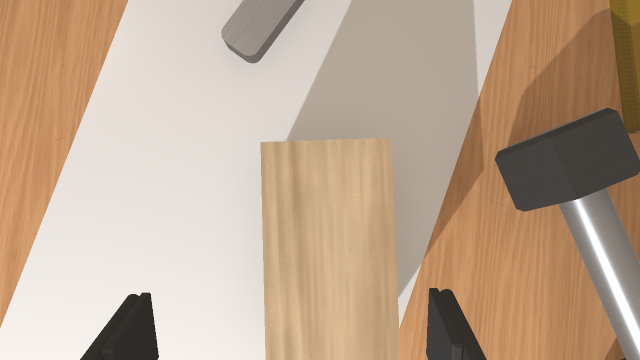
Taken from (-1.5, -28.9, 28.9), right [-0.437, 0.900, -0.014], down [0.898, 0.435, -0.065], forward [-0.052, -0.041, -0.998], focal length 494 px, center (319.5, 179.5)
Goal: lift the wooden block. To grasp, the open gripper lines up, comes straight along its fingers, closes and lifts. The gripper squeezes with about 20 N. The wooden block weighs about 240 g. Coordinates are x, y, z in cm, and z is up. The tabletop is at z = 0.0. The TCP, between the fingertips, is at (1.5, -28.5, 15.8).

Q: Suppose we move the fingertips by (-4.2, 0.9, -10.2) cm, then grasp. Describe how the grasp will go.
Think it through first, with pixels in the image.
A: Open fingertips: (288, 201) and (439, 199)
Their height above the table: 5.6 cm
Way in: a finger hits the wooden block at (284, 237).
Answer: A finger hits the wooden block on the way in.

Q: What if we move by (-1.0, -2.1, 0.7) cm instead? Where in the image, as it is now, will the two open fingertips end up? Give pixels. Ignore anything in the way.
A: (86, 257) and (371, 252)
